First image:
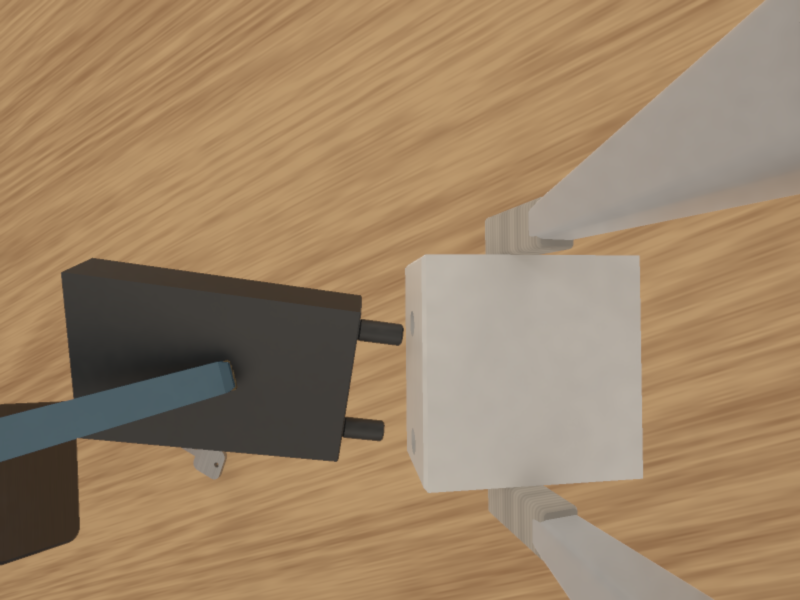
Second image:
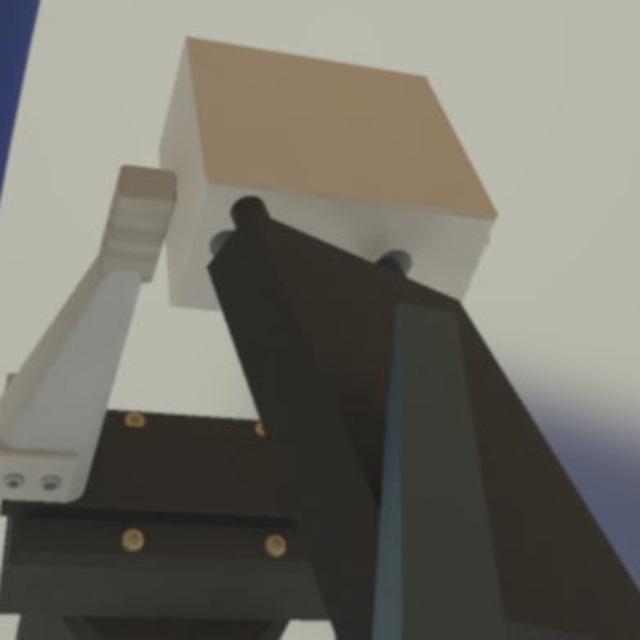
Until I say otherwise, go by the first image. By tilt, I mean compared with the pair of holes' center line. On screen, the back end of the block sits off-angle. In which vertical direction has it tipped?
Up

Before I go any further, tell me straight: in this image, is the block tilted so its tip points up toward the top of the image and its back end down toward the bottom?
No

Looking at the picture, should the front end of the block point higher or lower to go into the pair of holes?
higher

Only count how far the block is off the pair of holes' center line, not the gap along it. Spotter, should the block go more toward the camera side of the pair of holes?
Yes

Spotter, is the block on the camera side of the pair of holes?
No

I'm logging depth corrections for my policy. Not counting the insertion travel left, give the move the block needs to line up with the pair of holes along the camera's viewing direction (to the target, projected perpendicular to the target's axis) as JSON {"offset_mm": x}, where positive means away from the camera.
{"offset_mm": -7.0}
